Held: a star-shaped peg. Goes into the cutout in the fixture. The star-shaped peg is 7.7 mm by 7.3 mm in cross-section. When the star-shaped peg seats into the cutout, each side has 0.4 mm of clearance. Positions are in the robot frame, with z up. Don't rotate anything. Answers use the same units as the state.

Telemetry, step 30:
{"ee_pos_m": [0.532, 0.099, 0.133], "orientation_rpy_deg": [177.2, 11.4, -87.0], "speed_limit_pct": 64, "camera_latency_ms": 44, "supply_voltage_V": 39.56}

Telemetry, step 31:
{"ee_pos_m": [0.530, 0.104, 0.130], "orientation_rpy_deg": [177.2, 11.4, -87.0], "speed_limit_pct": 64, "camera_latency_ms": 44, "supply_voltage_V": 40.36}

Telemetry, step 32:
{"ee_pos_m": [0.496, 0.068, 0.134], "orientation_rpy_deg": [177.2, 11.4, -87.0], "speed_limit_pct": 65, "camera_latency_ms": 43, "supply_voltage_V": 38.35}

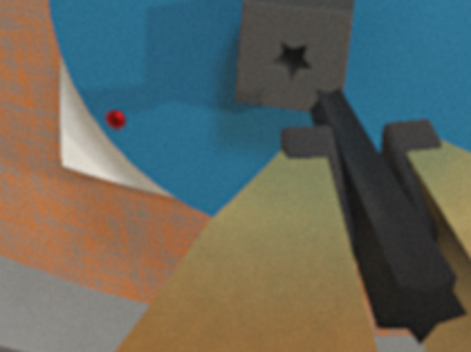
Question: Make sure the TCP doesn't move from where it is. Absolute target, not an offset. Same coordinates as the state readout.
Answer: [0.496, 0.068, 0.134]
